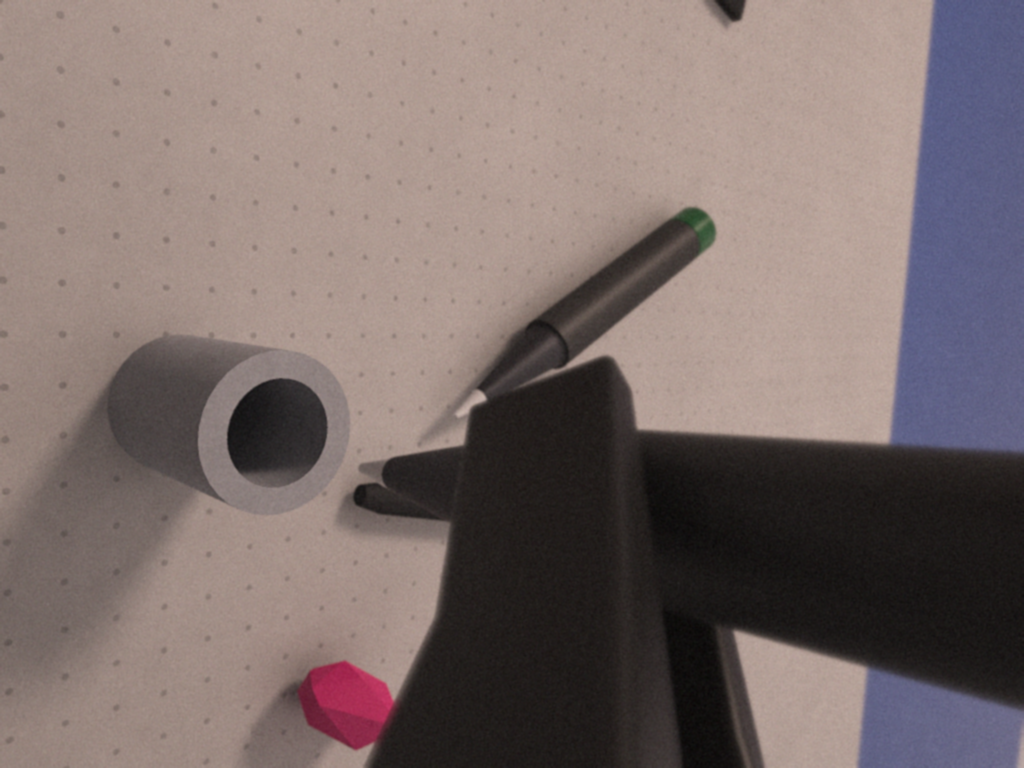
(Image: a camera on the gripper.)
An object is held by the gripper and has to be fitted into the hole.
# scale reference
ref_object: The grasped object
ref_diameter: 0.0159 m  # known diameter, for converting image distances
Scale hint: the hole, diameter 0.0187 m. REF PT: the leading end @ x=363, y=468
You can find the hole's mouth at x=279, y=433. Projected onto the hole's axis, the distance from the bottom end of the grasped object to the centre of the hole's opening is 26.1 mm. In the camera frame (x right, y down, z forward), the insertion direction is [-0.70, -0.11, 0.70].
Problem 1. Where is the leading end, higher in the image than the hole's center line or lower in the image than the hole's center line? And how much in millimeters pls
1.4 mm lower
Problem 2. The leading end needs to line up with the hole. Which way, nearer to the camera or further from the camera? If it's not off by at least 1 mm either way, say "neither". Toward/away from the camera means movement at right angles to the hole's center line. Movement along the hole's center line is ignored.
neither
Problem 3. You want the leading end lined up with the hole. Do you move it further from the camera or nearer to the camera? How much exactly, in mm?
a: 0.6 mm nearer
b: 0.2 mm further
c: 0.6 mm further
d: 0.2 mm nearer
c
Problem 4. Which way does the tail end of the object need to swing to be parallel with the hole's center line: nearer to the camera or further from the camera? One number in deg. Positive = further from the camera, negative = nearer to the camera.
8
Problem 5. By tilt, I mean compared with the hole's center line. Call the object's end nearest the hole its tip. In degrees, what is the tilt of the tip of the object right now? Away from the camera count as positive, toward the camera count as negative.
+8°
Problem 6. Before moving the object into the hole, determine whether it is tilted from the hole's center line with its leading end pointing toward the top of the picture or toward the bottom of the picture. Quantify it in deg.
4 degrees down
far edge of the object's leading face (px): x=367, y=469
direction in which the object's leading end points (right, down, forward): [-0.63, 0.00, 0.78]
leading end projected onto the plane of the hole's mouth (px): x=273, y=439
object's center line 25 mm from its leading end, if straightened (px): x=479, y=504
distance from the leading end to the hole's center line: 1.5 mm
